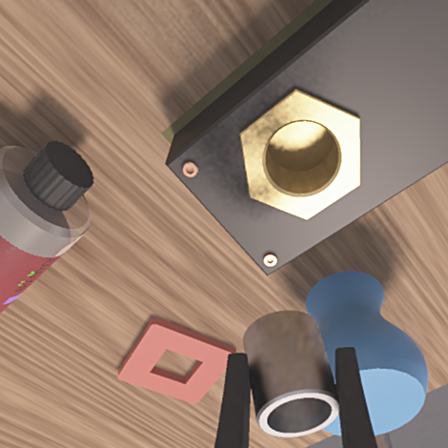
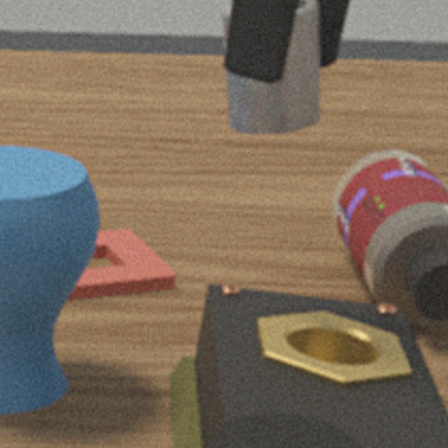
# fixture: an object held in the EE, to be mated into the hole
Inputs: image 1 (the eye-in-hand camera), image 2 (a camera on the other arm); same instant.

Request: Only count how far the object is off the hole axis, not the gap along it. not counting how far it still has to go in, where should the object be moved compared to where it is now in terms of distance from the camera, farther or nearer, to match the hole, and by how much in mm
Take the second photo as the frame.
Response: nearer, 19.2 mm

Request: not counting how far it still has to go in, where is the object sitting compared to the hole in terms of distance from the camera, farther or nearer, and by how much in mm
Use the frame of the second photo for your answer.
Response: farther, 19.2 mm

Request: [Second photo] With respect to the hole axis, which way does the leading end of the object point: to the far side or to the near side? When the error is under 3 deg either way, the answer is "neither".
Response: far side

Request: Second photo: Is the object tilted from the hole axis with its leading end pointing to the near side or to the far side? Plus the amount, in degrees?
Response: 4 deg to the far side

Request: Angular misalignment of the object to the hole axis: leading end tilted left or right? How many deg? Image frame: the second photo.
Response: 12 deg right

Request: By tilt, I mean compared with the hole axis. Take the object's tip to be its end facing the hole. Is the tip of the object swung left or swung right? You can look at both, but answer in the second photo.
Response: It's swung right.

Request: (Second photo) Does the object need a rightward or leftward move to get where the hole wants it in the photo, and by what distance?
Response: Rightward, 24.0 mm

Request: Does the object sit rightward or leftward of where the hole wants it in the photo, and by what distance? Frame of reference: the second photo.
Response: Leftward, 24.0 mm
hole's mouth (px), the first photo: (302, 160)
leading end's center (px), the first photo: (281, 336)
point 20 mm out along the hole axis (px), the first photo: (305, 193)
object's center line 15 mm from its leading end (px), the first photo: (291, 381)
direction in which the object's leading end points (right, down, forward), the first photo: [-0.15, -0.79, 0.59]
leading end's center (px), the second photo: (274, 119)
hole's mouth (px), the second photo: (333, 343)
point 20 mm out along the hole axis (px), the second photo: (351, 262)
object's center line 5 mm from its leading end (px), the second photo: (273, 98)
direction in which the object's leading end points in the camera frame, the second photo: [0.10, 0.84, 0.53]
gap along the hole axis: 43.7 mm
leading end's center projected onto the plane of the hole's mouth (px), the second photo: (241, 295)
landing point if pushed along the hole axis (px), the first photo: (279, 249)
